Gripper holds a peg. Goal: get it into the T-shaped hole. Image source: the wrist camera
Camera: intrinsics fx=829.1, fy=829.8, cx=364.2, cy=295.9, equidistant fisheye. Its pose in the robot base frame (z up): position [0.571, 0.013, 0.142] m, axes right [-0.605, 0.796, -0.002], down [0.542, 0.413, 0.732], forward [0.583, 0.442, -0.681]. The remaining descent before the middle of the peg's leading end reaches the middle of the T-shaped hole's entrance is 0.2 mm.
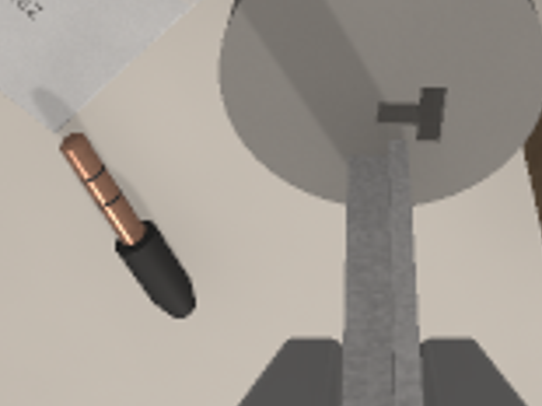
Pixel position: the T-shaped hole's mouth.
(410, 114)

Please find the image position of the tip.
(377, 160)

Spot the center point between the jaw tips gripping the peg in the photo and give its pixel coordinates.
(380, 365)

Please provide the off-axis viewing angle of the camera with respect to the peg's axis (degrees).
38

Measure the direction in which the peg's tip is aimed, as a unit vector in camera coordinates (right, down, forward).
[0.00, -0.73, 0.68]

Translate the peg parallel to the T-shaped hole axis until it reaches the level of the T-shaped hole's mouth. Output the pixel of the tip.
(377, 160)

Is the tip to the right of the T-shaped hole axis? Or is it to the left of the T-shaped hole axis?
left

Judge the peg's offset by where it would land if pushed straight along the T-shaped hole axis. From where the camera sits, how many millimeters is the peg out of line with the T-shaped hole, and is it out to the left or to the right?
5.2 mm, to the left

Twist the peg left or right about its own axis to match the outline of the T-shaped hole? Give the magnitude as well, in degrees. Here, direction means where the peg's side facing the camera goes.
2° right

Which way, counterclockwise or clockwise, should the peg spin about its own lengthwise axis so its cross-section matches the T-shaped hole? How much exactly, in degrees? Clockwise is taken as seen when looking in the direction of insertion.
2° clockwise

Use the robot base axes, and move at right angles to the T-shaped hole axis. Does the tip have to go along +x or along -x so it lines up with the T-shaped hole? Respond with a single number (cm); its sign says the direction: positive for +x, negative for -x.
-0.96

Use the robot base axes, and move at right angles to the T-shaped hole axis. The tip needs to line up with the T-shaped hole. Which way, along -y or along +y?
-y

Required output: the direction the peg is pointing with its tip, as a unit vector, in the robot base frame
[0.00, 0.00, -1.00]

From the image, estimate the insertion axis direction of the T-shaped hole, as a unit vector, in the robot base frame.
[0.00, 0.00, -1.00]

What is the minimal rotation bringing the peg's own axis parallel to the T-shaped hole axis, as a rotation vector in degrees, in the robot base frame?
[0, 0, 0]

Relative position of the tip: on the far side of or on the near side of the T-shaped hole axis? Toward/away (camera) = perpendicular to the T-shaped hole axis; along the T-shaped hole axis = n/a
far side

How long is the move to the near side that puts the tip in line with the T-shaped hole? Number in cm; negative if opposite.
0.82

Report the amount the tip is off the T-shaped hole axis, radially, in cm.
0.97
